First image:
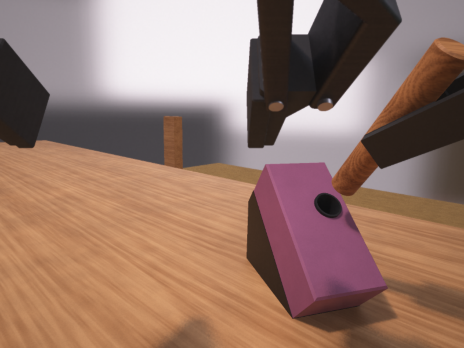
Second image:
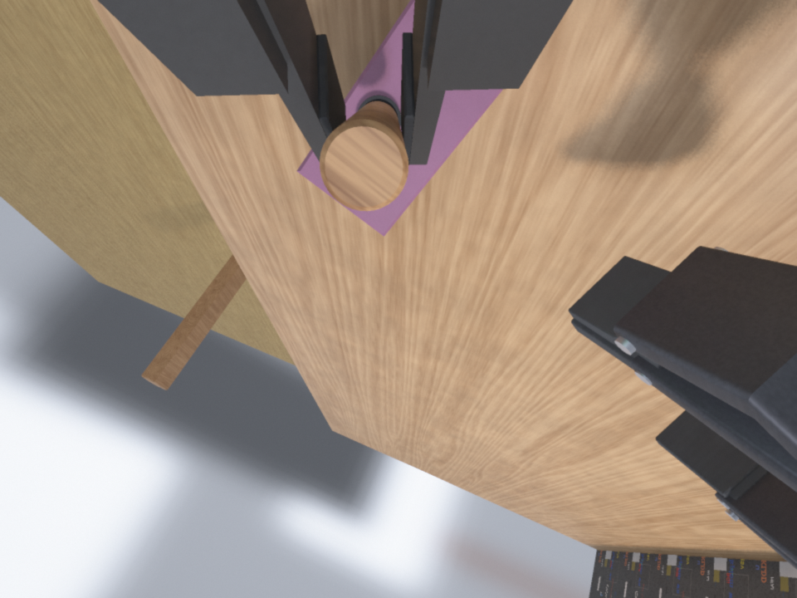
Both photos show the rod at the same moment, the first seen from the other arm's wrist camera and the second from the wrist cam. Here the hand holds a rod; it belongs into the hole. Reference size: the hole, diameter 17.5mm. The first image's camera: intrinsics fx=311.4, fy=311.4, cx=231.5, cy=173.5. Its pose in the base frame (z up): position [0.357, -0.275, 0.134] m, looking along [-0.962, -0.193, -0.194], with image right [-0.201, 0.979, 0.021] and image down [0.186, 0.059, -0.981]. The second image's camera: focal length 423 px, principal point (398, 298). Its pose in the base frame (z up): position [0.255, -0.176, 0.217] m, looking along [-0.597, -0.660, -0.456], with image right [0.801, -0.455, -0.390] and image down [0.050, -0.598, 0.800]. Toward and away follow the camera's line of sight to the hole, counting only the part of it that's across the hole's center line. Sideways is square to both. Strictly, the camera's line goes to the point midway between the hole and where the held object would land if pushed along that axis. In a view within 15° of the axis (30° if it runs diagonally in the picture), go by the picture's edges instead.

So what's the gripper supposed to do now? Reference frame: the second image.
It's lined up and straight, so push it straight in.
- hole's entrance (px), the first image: (328, 204)
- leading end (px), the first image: (342, 186)
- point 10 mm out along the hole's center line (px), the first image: (335, 196)
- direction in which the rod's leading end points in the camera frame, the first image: [-0.21, 0.62, 0.76]
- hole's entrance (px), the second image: (378, 120)
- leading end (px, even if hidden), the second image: (377, 124)
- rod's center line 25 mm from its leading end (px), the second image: (375, 130)
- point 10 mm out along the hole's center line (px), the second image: (378, 122)
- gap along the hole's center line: 21.6 mm
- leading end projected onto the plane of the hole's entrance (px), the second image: (378, 120)
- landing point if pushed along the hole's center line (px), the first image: (328, 204)
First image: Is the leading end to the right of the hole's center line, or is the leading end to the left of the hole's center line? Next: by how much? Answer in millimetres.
0.0 mm
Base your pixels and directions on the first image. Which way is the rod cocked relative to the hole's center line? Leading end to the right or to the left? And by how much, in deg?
0°
